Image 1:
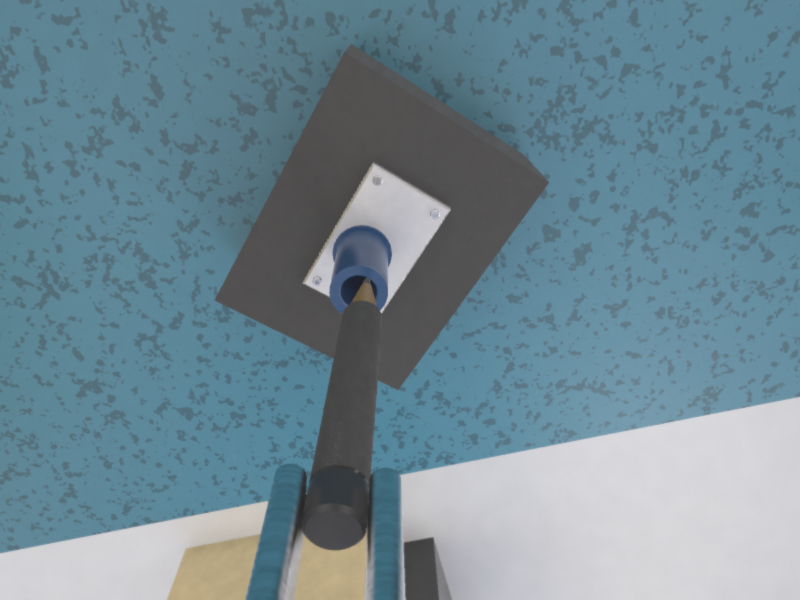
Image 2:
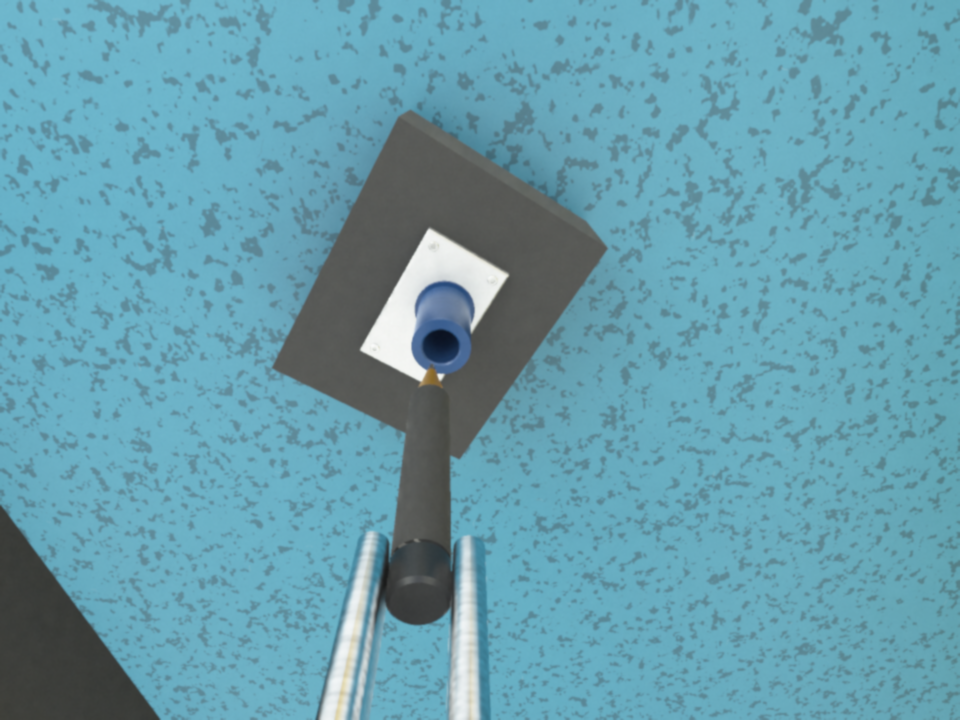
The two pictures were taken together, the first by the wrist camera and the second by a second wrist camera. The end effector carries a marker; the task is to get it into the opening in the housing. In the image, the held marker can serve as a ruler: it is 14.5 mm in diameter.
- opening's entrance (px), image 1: [358, 292]
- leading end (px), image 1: [367, 278]
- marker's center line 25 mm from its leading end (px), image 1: [363, 308]
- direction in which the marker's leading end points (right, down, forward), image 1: [0.01, -0.47, 0.88]
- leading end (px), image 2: [431, 365]
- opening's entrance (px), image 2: [440, 347]
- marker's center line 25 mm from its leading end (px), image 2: [430, 393]
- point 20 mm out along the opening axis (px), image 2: [438, 369]
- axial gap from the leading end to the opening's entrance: 1.7 mm
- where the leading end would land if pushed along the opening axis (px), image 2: [432, 363]
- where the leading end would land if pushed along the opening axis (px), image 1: [367, 277]

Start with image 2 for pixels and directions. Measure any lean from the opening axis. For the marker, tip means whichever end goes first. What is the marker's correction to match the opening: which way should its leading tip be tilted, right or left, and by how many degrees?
Right, 2 degrees

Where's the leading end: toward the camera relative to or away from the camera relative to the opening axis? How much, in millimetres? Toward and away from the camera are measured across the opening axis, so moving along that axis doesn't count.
away, 7.6 mm

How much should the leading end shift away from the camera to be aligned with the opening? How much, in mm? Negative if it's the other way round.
-7.6

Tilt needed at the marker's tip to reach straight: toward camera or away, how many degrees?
Toward, 2°

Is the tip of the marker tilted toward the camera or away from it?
away

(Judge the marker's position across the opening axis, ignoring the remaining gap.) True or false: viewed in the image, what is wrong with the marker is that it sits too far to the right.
False
